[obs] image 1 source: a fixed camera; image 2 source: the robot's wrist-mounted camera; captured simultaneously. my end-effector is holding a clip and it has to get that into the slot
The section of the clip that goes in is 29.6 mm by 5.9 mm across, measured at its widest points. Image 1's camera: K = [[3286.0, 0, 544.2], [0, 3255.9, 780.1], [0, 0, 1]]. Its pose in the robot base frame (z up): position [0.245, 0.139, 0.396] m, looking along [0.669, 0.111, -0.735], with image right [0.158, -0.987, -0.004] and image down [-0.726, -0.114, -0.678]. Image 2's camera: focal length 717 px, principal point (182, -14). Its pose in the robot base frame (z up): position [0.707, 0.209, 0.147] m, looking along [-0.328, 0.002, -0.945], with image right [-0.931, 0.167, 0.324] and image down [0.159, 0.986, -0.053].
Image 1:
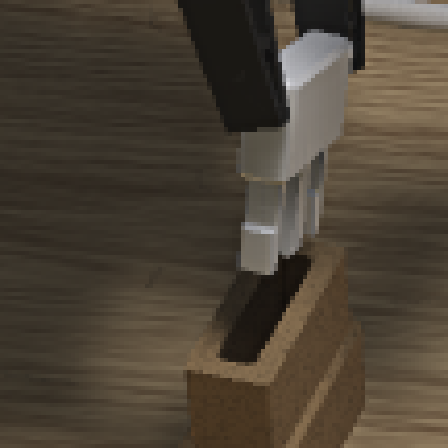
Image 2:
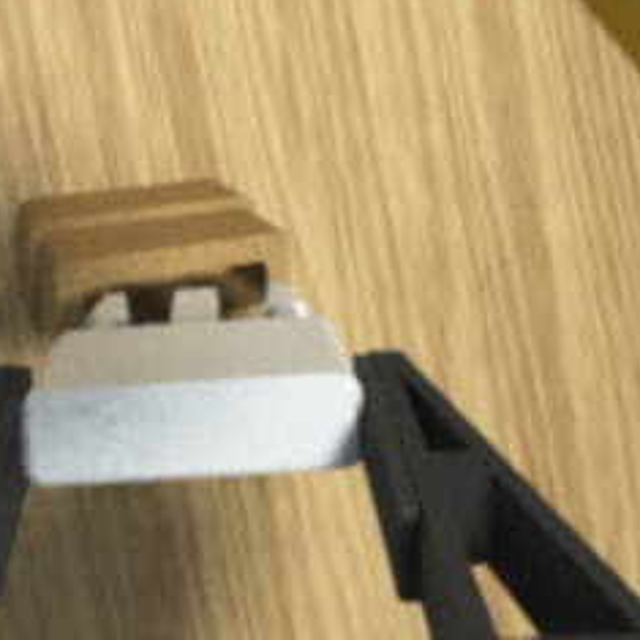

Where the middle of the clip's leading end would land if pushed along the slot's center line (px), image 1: (283, 304)
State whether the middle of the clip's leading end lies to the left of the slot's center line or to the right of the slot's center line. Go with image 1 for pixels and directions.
Right
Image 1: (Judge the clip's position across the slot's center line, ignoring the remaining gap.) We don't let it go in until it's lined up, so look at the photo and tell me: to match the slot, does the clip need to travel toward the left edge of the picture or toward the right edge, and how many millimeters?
Toward the left edge, 2.9 mm
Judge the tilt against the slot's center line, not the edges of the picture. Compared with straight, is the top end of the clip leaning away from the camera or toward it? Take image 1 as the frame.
Away
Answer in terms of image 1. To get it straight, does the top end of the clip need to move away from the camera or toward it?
Toward
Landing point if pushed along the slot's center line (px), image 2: (171, 281)
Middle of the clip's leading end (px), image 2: (197, 309)
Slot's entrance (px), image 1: (266, 307)
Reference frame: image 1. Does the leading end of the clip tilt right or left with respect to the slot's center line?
Left
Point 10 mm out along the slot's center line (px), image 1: (262, 261)
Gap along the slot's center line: 12.1 mm
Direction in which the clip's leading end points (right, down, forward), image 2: [0.04, 0.09, 0.99]
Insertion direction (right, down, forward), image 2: [-0.32, 0.05, 0.94]
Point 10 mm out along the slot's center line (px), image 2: (202, 320)
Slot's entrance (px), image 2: (180, 296)
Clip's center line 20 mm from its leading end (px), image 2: (194, 370)
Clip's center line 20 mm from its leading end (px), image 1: (292, 137)
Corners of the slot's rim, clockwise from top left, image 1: (278, 250), (316, 257), (254, 366), (214, 358)
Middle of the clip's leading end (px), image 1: (278, 249)
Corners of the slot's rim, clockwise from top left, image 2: (84, 288), (267, 259), (268, 303), (85, 336)
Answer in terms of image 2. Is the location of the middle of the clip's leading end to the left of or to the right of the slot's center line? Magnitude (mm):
1.5 mm left
